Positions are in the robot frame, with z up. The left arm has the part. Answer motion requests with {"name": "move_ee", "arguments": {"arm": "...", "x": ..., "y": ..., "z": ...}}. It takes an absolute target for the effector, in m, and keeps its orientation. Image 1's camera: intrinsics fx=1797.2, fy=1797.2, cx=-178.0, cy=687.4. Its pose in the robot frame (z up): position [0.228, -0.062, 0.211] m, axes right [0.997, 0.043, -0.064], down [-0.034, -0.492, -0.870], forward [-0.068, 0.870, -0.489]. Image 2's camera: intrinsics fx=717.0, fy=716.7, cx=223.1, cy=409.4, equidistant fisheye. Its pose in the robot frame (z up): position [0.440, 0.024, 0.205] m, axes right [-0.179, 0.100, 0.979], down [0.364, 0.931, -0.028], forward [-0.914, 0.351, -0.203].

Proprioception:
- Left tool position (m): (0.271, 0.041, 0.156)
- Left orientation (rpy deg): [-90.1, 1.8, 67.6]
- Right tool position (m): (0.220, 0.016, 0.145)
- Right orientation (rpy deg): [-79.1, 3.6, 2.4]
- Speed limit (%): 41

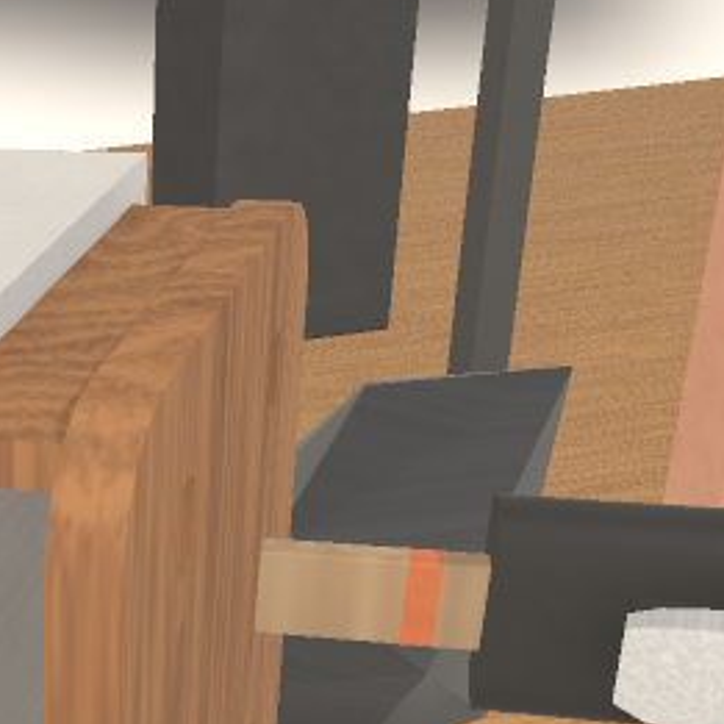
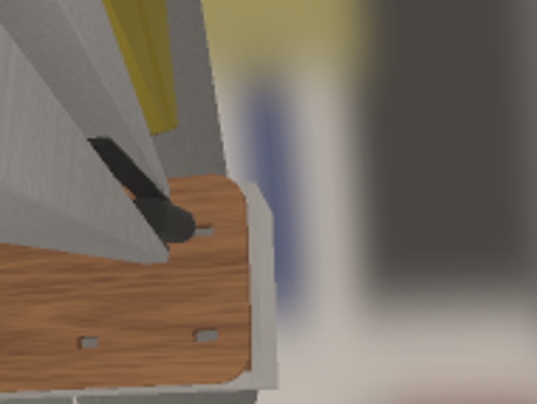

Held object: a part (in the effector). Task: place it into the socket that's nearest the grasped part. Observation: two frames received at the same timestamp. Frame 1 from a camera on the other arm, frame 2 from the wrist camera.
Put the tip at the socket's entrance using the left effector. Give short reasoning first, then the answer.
Now at (0.271, 0.041, 0.156)
Move by (-0.005, 0.001, 0.004)
x: 0.271 - 0.005 = 0.266
y: 0.041 + 0.001 = 0.042
z: 0.156 + 0.004 = 0.160
=> {"name": "move_ee", "arguments": {"arm": "left", "x": 0.266, "y": 0.042, "z": 0.160}}
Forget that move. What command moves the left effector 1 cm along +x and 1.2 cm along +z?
{"name": "move_ee", "arguments": {"arm": "left", "x": 0.281, "y": 0.041, "z": 0.168}}
